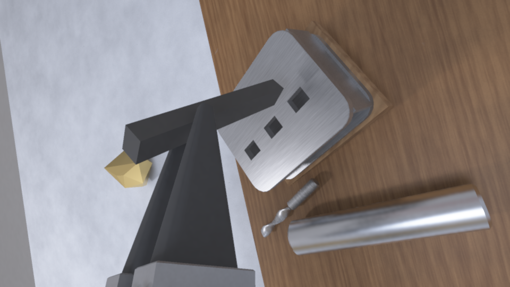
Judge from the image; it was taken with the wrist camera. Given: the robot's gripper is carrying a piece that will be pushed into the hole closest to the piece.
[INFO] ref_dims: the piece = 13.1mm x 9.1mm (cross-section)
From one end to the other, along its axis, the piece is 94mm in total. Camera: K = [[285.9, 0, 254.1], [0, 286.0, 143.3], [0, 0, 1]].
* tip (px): (273, 92)
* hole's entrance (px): (298, 100)
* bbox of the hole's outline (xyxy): [286, 86, 309, 113]
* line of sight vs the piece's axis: 36.1 degrees
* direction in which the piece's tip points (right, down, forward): [0.60, -0.34, 0.72]
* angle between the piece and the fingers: 49.1 degrees
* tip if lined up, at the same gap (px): (282, 103)
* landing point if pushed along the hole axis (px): (289, 90)
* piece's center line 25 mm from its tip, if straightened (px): (245, 96)

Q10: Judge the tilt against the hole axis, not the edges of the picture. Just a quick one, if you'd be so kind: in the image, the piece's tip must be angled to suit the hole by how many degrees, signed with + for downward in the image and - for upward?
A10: +7.3°

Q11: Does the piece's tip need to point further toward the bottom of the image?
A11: Yes

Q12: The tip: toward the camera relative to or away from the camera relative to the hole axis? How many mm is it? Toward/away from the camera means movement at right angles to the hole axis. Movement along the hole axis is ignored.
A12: 5.1 mm away

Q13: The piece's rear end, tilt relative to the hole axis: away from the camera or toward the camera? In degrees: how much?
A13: 2.3 degrees toward

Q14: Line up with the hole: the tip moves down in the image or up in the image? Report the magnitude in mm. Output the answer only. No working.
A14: 7.2 mm down

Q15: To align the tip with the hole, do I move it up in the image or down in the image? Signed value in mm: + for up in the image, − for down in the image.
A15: -7.2

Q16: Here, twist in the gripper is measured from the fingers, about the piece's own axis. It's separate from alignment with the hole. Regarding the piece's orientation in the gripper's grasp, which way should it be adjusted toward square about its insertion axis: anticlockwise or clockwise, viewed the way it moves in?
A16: Clockwise

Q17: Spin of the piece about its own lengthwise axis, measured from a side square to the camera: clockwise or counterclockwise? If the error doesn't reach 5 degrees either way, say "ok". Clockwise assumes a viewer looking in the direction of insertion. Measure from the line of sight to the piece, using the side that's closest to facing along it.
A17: counterclockwise
